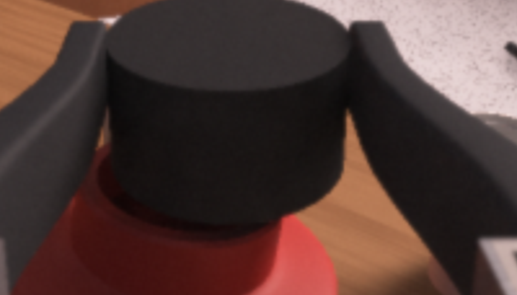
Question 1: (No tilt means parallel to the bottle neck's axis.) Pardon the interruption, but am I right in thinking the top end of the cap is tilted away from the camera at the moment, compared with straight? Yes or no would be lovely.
No
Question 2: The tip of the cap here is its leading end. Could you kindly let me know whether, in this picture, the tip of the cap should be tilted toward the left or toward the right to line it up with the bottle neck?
The tip should be tilted toward the left.
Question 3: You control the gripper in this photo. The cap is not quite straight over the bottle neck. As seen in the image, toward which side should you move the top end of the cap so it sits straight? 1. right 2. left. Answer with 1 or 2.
1
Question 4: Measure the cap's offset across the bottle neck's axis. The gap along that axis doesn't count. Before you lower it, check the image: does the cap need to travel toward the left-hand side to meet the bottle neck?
Yes
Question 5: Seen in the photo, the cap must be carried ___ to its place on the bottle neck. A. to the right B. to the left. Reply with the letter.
B
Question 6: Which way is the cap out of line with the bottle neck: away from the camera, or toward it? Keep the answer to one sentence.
It is out of line away from the camera.
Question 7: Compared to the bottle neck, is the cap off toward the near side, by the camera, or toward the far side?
Toward the far side, 2.8 mm.
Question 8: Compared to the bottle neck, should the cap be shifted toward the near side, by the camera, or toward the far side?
Toward the near side, 2.8 mm.
